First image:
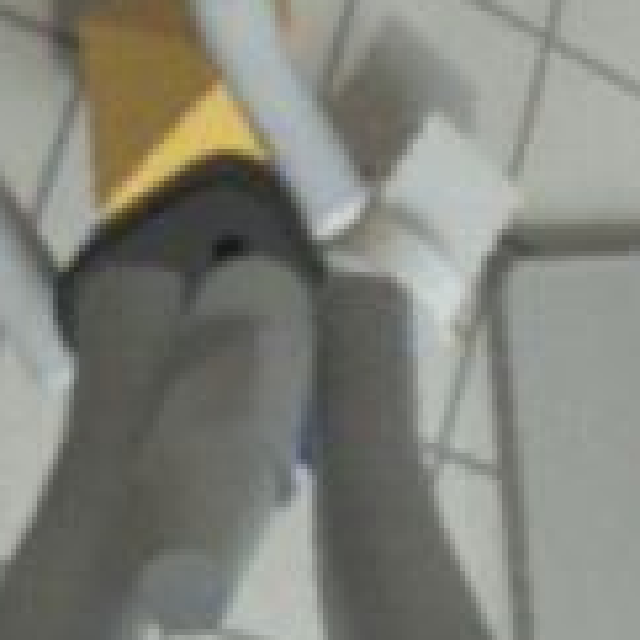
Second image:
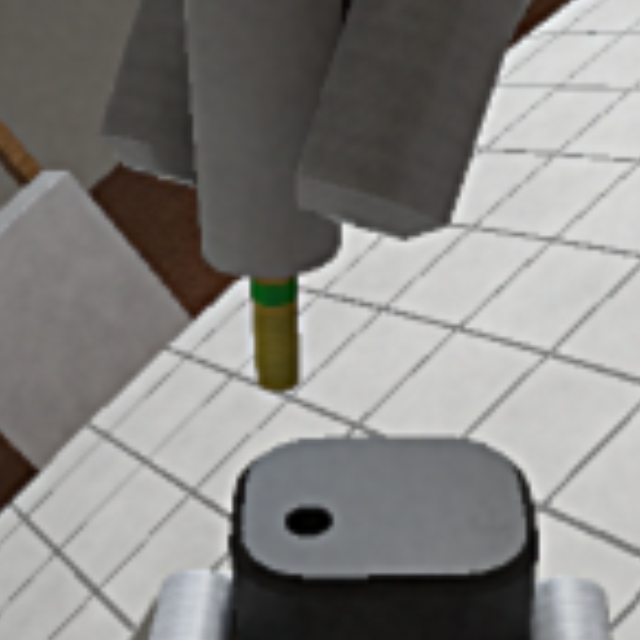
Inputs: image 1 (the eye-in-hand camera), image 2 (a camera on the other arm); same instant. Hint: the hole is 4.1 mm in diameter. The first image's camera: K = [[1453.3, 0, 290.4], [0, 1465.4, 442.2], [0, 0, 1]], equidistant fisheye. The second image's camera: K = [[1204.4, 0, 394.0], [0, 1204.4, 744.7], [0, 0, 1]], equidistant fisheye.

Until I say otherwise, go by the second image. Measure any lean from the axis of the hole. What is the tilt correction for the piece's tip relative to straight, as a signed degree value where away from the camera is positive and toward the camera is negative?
-3°
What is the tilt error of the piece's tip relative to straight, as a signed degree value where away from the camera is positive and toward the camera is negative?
+3°
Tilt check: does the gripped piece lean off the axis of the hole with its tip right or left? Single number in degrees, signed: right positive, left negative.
0
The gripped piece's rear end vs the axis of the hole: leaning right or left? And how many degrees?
0°
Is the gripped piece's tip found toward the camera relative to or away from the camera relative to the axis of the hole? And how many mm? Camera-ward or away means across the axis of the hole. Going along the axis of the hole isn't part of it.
Away, 3 mm
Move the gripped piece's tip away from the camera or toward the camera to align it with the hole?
Toward
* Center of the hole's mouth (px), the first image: (229, 253)
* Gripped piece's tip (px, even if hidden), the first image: (260, 291)
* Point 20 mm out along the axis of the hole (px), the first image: (222, 295)
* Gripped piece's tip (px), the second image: (278, 380)
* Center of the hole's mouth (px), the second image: (308, 521)
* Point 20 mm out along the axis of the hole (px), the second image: (300, 324)
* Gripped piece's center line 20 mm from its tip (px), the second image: (268, 165)
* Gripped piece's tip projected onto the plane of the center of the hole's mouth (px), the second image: (285, 502)
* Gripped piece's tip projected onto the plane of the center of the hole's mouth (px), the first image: (261, 264)
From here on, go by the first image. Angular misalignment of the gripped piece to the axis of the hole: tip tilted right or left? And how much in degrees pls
Right, 2°
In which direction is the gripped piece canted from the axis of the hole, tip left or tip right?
Right
